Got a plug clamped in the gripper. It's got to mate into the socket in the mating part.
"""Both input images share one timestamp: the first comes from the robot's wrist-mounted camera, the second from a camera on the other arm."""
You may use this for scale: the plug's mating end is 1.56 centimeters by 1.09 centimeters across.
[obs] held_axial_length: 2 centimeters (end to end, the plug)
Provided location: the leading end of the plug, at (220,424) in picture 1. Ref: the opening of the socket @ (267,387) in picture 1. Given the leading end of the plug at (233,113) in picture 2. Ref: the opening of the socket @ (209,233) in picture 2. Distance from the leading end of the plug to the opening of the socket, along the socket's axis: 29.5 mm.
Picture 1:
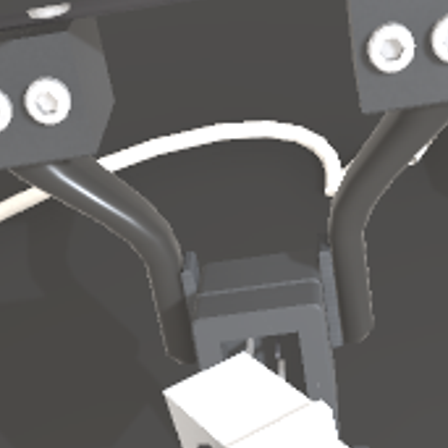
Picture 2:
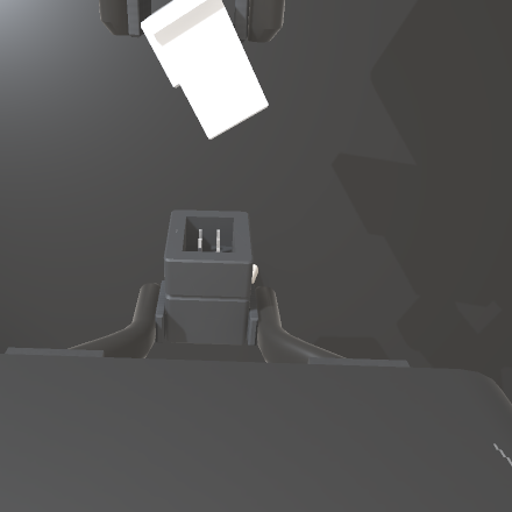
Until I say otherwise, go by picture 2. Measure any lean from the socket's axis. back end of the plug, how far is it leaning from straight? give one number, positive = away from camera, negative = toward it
+2°
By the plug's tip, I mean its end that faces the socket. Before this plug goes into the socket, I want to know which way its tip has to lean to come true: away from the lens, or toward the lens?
Away from the lens
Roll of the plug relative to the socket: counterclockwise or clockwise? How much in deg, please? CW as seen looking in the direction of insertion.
6 degrees counterclockwise
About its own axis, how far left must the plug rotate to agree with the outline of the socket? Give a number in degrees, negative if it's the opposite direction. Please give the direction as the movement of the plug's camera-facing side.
6
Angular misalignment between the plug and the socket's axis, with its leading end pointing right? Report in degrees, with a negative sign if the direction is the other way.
30
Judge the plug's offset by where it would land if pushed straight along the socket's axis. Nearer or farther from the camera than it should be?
nearer
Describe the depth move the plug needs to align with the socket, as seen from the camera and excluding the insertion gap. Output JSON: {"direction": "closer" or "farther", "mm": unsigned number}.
{"direction": "farther", "mm": 10.2}
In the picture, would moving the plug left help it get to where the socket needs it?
Yes
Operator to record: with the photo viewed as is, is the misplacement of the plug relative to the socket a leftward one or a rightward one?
Rightward
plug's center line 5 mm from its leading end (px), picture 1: (238,441)
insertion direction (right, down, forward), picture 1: [0.03, -0.52, 0.85]
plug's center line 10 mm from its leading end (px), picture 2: (206,59)
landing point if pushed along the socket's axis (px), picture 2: (225,257)
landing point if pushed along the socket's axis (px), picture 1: (231,326)
